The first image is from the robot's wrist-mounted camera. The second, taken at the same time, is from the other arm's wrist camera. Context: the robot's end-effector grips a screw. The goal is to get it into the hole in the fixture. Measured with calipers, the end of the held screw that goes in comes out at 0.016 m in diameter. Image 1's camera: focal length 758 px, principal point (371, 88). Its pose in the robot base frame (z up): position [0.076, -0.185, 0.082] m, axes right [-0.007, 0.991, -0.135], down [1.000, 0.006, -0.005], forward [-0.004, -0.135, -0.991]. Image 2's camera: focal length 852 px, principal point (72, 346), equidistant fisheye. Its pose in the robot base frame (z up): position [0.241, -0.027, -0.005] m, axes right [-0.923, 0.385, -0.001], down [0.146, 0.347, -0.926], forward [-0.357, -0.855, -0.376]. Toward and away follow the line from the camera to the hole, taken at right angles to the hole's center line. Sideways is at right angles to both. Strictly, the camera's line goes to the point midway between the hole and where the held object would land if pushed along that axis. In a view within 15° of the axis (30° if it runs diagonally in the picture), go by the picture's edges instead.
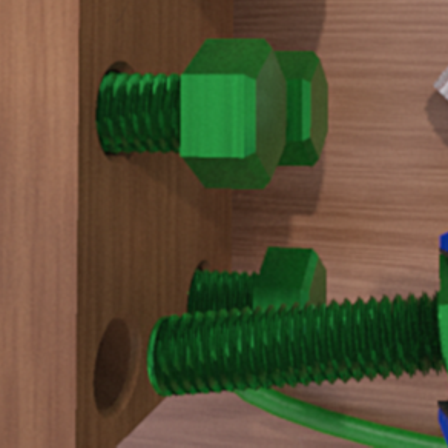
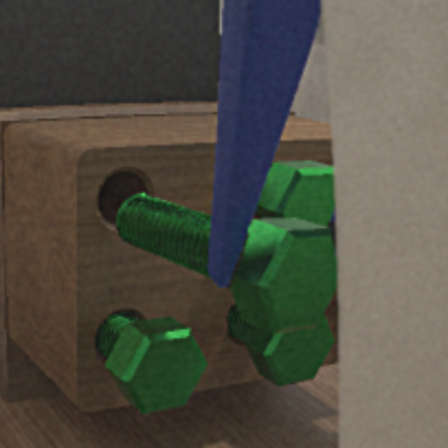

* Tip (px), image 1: (162, 355)
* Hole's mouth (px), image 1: (118, 363)
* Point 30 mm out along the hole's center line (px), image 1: (267, 372)
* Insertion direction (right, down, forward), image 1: [-0.99, -0.01, 0.14]
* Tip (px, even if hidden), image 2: (136, 219)
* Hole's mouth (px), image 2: (125, 199)
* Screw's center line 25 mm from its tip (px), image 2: (188, 238)
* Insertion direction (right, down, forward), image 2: [-0.39, -0.35, 0.86]
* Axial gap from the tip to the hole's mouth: 7.0 mm
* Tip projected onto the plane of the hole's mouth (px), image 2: (126, 214)
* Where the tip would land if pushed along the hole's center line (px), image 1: (129, 354)
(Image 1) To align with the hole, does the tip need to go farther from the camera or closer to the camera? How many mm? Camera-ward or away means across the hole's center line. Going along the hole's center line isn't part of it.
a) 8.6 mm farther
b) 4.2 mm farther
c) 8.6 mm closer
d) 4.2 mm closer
d
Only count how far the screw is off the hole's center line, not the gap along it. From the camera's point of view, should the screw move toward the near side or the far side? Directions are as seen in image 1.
Toward the near side.
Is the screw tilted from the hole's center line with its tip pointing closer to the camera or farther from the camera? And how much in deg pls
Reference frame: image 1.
3 deg farther
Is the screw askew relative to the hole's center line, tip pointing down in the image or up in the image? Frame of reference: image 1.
Down
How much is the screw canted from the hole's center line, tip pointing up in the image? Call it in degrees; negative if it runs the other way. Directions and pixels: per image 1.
-7
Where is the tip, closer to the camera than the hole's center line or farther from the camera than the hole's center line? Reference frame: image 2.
Farther
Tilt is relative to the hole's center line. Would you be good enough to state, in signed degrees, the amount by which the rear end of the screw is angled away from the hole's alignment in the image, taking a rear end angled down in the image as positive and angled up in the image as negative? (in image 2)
-4°
